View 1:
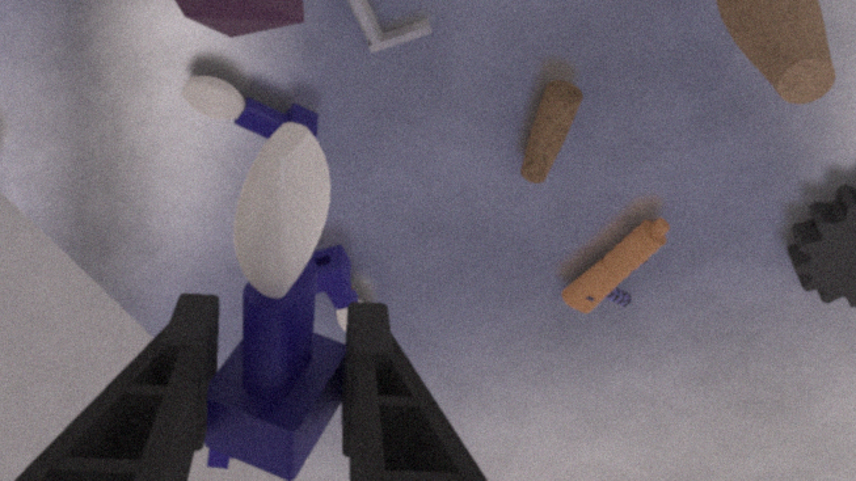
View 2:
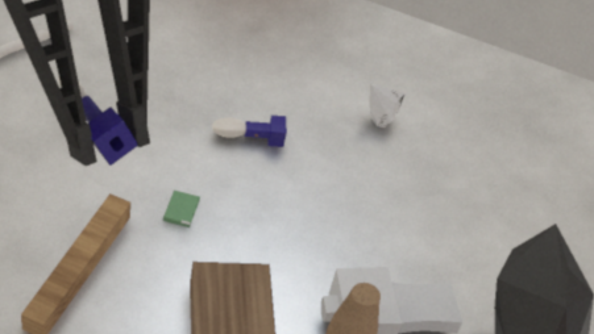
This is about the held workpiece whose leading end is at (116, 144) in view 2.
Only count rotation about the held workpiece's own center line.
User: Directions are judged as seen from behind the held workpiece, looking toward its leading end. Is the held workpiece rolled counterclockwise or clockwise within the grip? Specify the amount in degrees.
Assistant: Clockwise, 24°
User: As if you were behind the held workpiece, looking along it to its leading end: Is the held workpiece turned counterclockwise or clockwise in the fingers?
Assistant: Clockwise
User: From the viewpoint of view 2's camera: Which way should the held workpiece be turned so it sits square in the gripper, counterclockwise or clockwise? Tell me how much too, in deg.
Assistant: Clockwise, 24°
